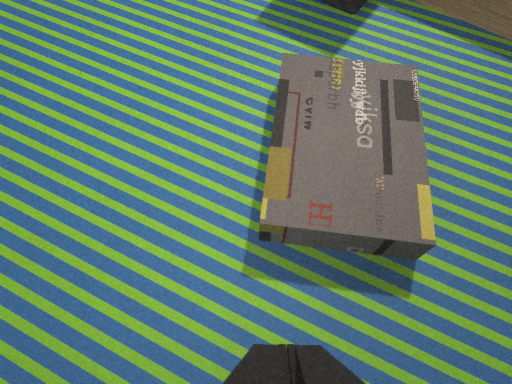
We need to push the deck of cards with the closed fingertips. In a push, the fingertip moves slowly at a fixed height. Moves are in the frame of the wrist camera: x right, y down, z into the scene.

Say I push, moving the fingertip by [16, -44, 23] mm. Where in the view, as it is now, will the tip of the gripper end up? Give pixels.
[325, 204]

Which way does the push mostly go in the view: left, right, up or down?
up

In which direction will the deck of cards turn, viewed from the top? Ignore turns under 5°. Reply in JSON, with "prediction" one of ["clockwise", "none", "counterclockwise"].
{"prediction": "none"}
